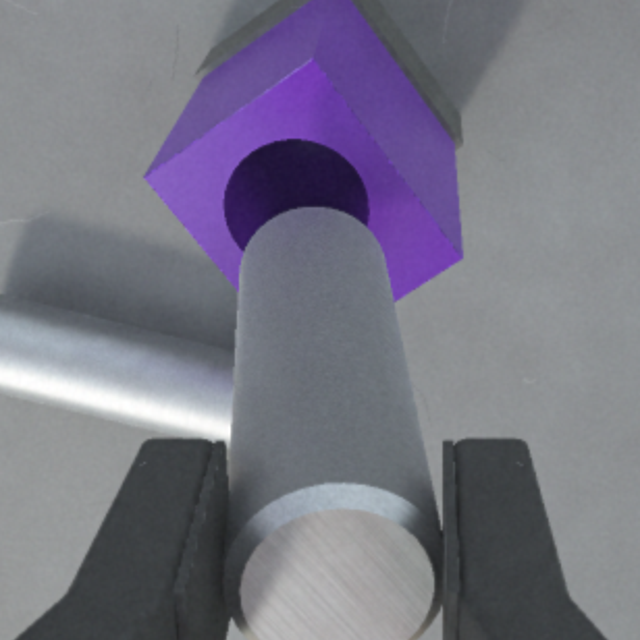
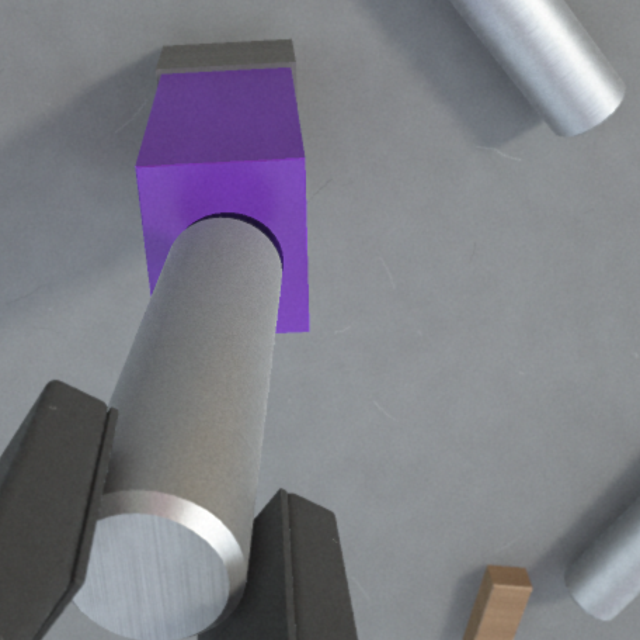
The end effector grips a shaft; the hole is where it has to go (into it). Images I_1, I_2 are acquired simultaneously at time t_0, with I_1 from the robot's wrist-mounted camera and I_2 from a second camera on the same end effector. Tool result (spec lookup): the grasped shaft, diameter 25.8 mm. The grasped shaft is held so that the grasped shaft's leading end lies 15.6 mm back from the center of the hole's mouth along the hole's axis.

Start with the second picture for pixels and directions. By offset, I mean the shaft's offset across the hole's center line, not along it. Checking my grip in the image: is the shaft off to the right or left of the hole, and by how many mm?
Left, 0.6 mm
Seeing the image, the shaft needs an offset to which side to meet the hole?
The right
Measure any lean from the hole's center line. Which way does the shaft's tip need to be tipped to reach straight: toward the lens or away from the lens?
Toward the lens, by 3°.
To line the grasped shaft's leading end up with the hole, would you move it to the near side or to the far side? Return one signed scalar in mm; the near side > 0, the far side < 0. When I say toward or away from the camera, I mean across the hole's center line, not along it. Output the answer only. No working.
-7.3
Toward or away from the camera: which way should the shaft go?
Away from the camera
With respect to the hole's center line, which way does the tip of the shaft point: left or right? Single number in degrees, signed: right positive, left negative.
5
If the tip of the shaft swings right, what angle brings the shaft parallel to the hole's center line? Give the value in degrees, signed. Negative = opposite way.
-5
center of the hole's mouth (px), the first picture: [296, 208]
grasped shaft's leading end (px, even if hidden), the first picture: [313, 271]
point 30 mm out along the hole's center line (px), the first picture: [280, 271]
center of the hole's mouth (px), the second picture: [227, 262]
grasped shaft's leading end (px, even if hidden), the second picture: [224, 267]
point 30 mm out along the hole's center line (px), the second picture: [225, 330]
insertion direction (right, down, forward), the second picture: [0.00, -0.47, 0.88]
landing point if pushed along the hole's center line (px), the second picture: [226, 236]
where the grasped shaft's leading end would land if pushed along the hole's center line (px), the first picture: [319, 238]
